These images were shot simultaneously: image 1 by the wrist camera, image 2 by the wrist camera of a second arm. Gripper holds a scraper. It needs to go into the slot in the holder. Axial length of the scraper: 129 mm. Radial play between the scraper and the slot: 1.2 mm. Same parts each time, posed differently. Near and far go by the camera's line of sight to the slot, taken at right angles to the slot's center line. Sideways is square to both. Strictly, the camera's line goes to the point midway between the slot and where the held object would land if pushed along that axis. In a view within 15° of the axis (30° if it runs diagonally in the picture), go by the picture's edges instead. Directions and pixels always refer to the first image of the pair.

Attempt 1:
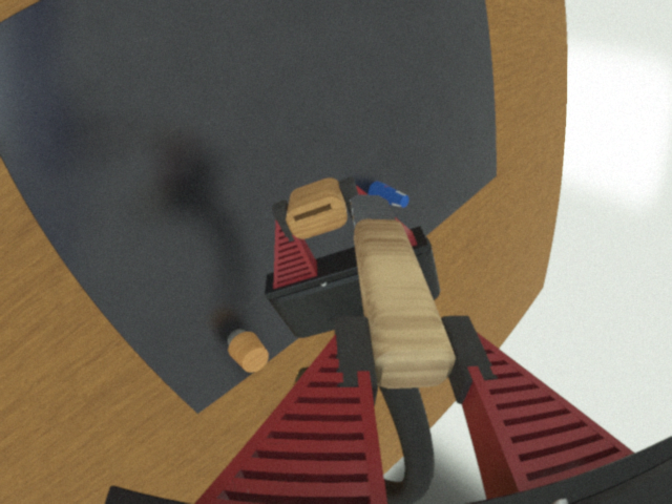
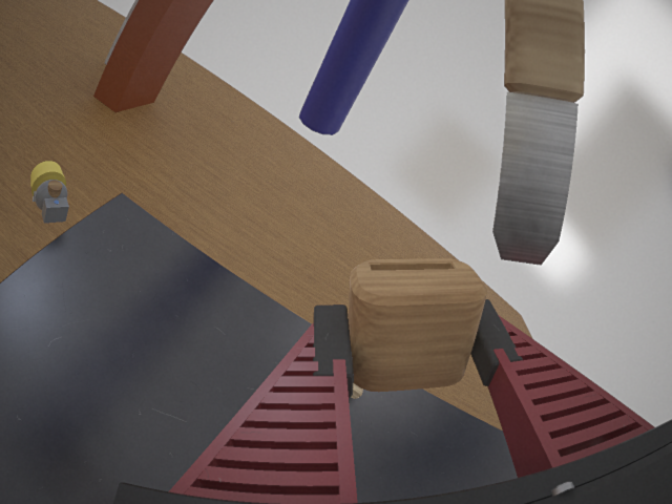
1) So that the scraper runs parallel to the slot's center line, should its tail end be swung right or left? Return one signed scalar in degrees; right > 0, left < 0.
0

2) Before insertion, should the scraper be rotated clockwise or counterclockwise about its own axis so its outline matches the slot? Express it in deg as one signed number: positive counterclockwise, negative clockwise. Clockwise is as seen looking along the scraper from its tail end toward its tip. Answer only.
22

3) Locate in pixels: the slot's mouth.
(312, 213)

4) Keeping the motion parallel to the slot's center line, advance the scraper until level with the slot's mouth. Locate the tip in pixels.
(367, 195)

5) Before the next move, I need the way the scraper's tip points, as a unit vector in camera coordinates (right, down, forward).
[-0.03, -0.49, 0.87]

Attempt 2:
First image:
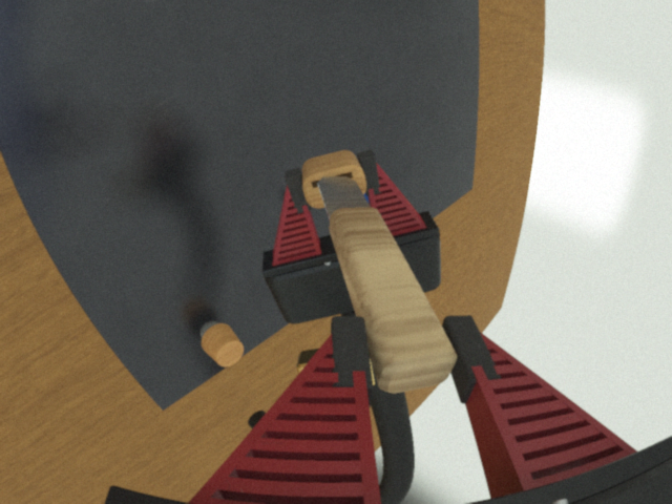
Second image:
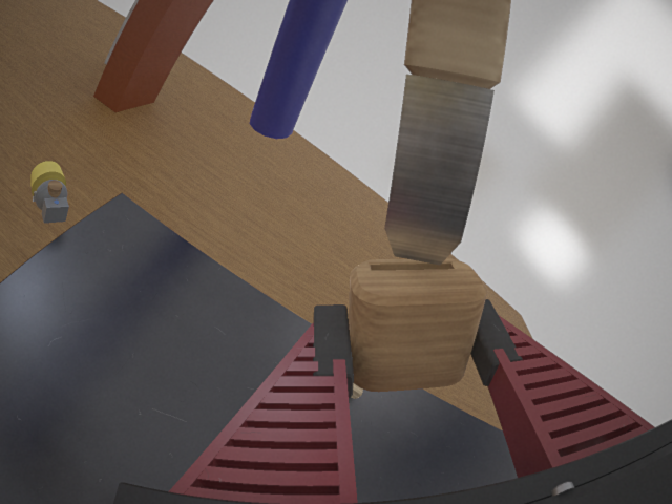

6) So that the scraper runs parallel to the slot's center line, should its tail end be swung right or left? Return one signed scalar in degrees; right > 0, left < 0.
-4

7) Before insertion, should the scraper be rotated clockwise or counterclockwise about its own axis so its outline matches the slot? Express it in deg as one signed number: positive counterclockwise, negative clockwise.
15

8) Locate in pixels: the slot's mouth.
(332, 180)

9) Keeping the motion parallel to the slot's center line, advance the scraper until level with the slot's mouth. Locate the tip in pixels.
(334, 176)

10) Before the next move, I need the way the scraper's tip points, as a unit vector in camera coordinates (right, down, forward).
[-0.19, -0.57, 0.80]

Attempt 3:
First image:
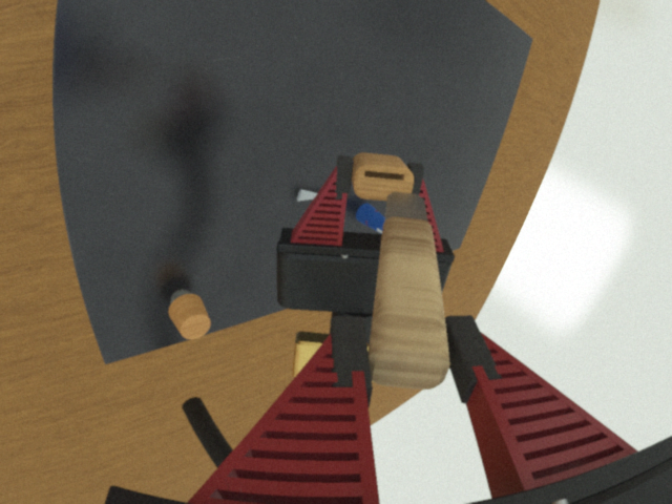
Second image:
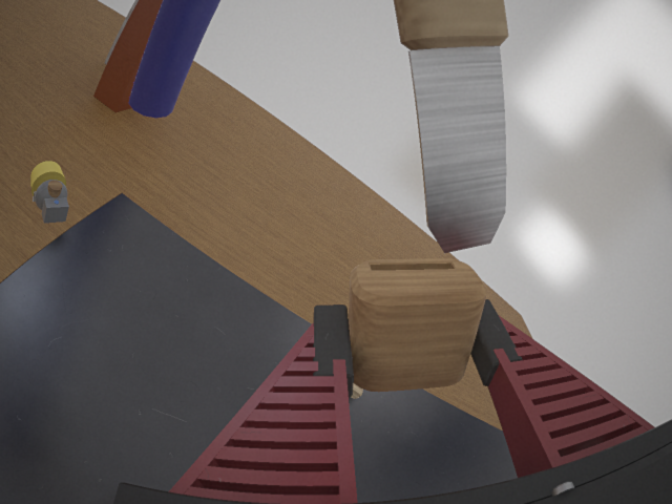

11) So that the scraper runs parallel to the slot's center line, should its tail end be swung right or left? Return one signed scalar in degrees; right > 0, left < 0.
10

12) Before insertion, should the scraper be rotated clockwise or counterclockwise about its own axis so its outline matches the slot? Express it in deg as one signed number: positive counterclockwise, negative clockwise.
-3

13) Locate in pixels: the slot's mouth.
(384, 175)

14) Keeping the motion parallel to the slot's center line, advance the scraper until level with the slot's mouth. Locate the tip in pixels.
(402, 188)

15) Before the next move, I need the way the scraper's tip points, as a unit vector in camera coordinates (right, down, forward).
[0.15, -0.50, 0.85]

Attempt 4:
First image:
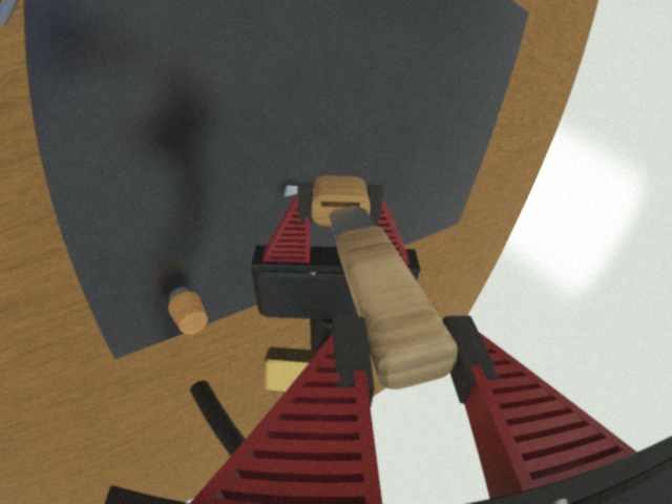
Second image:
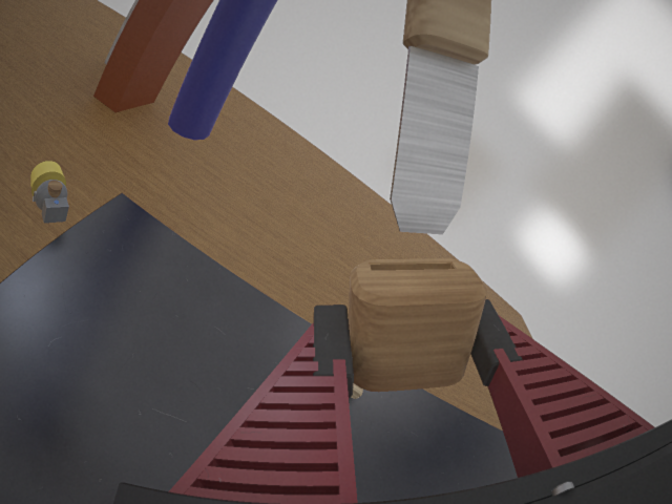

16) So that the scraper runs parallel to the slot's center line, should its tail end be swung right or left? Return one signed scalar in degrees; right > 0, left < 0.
-7

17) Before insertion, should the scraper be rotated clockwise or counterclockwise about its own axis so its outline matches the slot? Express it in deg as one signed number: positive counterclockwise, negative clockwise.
-10

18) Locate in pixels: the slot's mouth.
(340, 204)

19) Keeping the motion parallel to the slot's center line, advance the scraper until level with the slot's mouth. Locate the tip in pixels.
(344, 201)

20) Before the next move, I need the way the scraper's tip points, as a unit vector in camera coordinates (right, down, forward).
[-0.15, -0.43, 0.89]
